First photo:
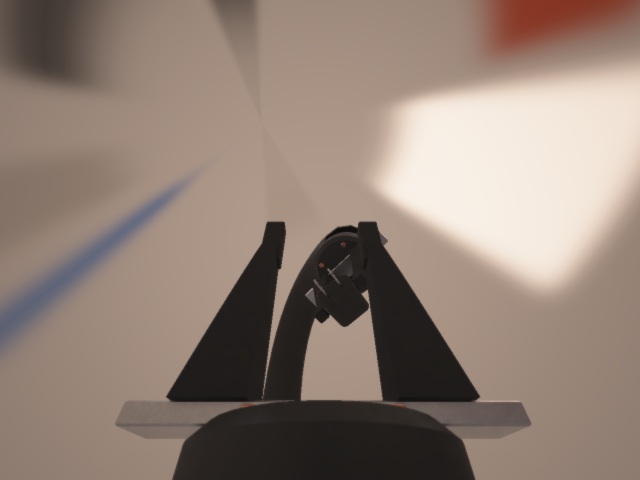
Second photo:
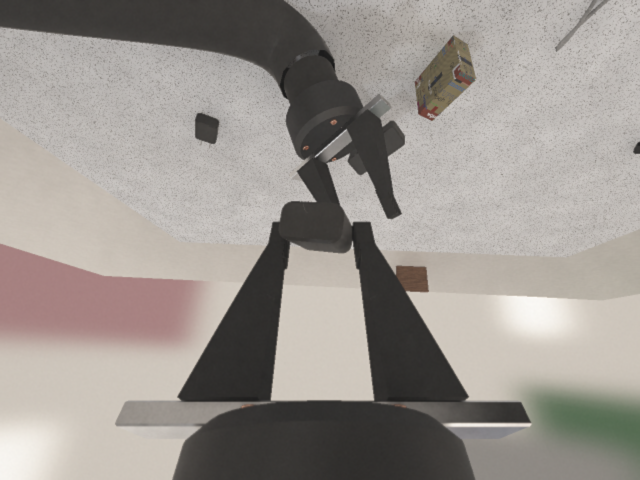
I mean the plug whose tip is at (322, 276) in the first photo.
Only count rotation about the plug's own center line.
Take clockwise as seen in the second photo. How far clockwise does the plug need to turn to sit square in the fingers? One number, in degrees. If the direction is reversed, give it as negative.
-7.6
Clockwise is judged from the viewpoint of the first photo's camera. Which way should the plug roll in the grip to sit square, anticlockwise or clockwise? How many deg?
7.6 deg clockwise
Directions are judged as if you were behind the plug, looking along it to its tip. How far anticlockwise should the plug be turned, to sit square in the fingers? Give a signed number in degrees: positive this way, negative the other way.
7.6
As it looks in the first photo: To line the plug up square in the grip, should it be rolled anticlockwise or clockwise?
Clockwise
